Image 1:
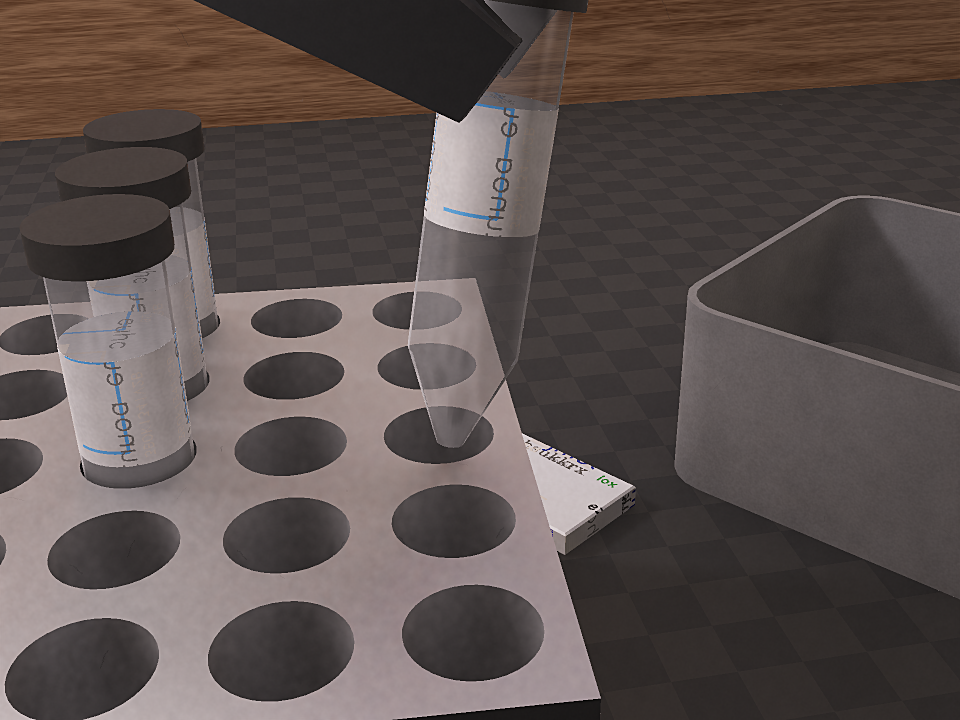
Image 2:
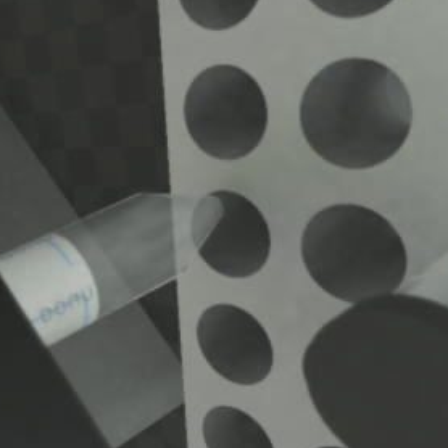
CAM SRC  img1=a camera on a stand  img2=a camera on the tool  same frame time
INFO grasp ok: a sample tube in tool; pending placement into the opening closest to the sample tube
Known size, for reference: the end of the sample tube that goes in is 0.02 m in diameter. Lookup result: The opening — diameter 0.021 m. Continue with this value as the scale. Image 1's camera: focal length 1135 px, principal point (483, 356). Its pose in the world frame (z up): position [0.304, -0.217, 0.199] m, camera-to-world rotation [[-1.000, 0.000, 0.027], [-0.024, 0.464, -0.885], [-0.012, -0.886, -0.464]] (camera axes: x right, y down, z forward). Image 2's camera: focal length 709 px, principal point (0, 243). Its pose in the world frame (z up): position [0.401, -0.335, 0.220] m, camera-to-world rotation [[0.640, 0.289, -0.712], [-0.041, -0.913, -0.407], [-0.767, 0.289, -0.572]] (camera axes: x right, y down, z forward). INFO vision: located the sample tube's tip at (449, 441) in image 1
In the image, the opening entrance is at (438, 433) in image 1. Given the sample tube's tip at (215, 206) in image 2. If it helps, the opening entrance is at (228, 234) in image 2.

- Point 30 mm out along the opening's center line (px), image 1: (433, 290)
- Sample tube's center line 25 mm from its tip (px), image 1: (468, 313)
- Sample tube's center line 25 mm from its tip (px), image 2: (130, 248)
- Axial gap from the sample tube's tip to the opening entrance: 0.0025 m
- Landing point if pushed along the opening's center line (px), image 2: (221, 203)
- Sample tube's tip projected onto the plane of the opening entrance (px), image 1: (450, 453)
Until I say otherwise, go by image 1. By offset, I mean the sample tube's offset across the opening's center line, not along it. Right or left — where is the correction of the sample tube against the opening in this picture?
Left
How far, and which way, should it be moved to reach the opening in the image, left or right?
2.0 mm left
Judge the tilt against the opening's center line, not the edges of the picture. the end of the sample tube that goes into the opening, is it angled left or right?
left
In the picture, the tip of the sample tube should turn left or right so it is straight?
right
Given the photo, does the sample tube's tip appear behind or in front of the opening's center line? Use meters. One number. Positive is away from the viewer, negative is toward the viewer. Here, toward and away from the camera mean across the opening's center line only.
-0.0071
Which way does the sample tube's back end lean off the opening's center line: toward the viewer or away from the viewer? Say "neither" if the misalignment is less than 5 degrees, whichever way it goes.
Away
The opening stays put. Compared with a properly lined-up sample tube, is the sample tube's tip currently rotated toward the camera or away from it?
The tip is rotated 8° toward the camera.
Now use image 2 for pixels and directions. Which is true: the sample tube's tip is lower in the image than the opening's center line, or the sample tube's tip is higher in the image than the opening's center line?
Higher
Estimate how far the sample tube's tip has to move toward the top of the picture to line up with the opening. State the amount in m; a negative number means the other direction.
-0.0071
